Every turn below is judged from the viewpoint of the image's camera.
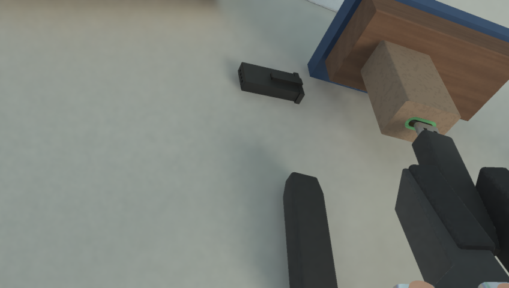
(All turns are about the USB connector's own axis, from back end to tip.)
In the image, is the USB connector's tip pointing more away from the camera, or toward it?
Away

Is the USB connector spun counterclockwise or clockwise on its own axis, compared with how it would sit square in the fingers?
Clockwise
